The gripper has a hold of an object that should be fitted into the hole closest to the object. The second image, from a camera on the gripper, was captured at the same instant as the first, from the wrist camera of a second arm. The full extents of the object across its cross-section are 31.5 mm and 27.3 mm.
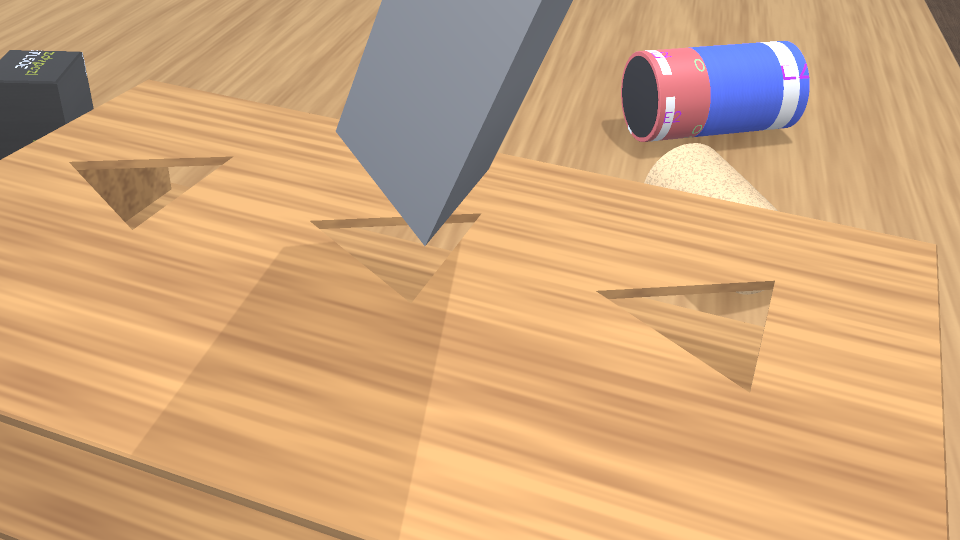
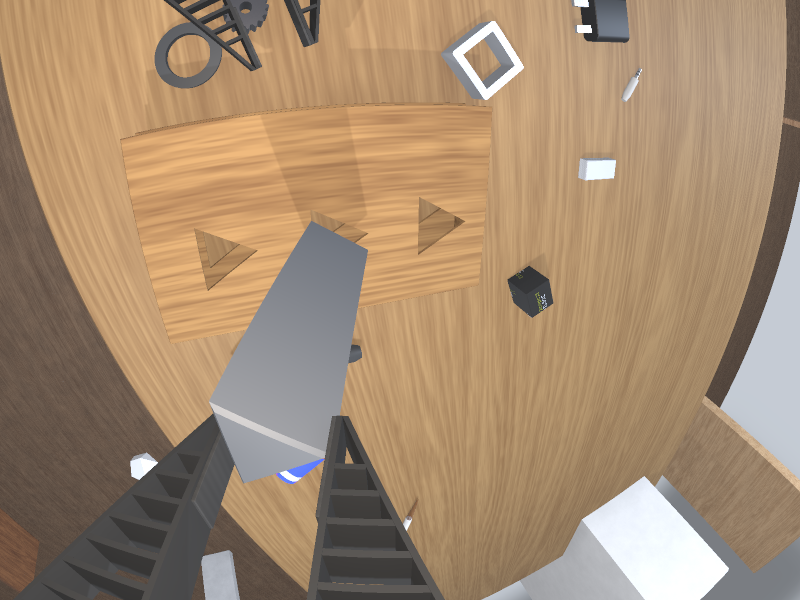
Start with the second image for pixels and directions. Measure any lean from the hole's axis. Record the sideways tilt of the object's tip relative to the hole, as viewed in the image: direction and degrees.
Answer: Right, 21°
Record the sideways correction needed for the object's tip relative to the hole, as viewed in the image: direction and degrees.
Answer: Left, 21°
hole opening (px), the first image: [401, 243]
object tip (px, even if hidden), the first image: [415, 185]
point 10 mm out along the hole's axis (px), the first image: [400, 198]
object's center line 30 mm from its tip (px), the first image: [474, 52]
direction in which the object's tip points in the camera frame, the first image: [-0.37, 0.69, 0.62]
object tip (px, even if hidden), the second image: [332, 249]
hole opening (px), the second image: [331, 238]
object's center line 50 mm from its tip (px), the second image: [313, 298]
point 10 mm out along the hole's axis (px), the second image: [336, 245]
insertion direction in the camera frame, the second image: [-0.36, -0.47, 0.81]
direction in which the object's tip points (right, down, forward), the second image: [0.00, -0.49, 0.87]
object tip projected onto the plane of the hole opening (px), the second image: [326, 240]
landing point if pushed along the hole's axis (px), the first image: [415, 245]
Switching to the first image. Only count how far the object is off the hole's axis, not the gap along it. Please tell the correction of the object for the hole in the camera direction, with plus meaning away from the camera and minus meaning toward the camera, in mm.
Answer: +0.7 mm
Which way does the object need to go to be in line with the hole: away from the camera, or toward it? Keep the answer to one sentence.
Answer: It needs to go away from the camera.
